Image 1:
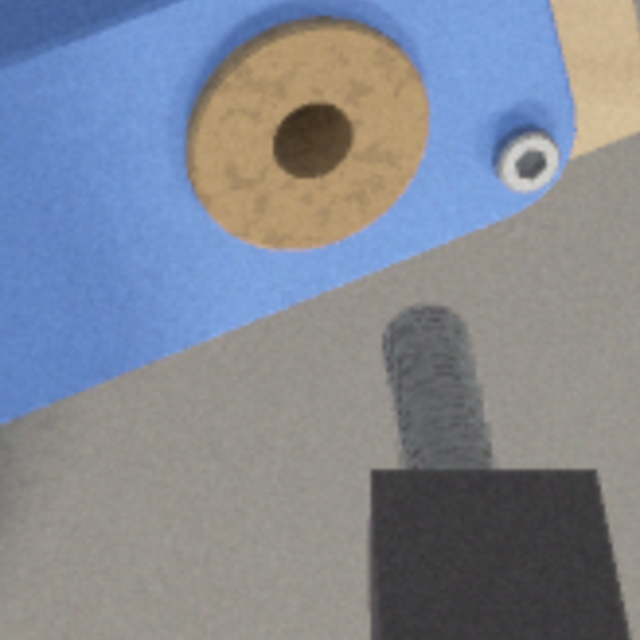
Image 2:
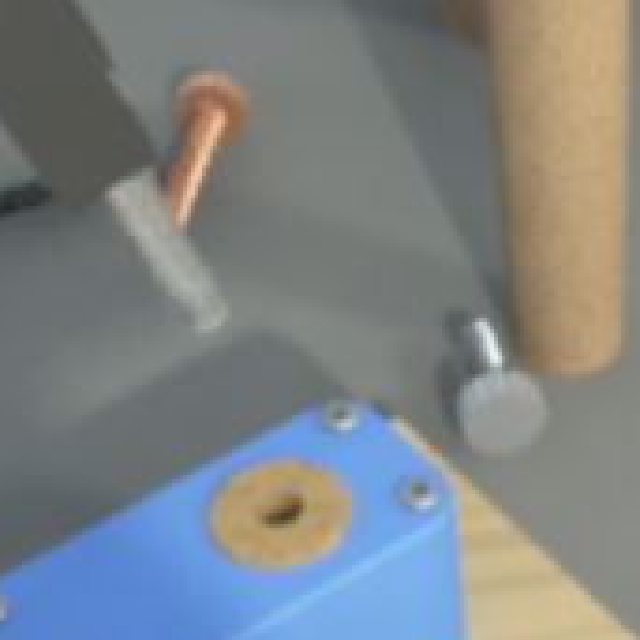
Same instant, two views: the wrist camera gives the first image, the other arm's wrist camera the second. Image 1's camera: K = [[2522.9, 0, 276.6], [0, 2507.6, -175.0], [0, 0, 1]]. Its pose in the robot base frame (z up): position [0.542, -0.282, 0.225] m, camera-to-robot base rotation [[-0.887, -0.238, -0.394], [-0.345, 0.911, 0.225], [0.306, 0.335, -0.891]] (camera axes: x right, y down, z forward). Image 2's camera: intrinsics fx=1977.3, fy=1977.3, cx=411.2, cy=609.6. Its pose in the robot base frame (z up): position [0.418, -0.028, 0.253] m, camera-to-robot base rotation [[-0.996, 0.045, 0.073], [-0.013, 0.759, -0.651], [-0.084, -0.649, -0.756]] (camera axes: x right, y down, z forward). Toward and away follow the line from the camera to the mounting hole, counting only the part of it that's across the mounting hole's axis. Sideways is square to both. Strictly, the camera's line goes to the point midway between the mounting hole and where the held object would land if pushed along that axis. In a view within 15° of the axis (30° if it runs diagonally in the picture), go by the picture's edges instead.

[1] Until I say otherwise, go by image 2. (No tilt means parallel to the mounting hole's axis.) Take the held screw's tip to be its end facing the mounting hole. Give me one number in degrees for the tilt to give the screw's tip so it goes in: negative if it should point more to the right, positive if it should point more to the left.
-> +15°
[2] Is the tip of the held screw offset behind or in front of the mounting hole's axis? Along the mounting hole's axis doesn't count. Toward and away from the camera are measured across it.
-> behind
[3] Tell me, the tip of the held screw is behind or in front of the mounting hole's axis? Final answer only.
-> behind
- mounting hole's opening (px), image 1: (312, 140)
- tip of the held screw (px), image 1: (425, 339)
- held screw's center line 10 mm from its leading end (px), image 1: (441, 426)
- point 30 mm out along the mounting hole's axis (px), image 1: (453, 336)
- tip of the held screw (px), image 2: (208, 315)
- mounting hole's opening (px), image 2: (279, 508)
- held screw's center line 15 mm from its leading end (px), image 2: (156, 232)
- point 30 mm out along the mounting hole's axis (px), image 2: (247, 344)
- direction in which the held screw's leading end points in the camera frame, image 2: [0.33, 0.55, 0.77]
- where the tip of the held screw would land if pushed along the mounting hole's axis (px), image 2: (248, 502)
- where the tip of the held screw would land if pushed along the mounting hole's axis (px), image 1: (268, 114)
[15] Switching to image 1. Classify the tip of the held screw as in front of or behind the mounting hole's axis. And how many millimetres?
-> in front, 4.4 mm
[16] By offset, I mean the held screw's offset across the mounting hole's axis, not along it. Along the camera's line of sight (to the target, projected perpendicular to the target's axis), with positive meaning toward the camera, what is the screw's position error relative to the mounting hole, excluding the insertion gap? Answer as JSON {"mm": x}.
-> {"mm": 4.4}
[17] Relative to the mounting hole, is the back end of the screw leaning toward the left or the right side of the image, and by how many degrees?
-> Toward the left side, 13 degrees
